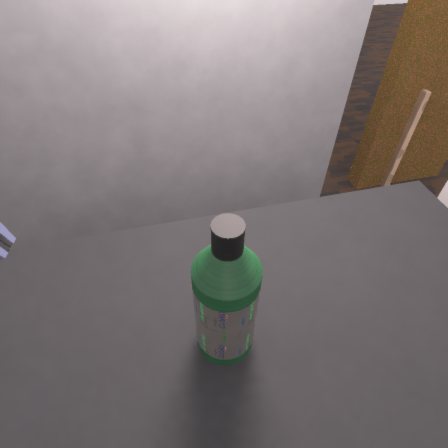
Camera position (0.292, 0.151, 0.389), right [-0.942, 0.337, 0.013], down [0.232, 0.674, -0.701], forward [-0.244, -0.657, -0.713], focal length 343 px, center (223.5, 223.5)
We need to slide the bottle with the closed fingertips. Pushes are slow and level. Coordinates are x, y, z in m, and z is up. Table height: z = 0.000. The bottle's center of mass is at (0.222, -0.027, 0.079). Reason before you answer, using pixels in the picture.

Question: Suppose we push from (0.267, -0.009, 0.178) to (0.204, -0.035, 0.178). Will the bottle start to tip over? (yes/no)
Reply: Center of mass: (225, 302)
Path: (181, 269) to (244, 226)
The push is 0.178 m up, and the edge of the base is 0.033 m past the center of mass.
Tipping takes table friction over about 0.2, and most tables have more.
Answer: yes
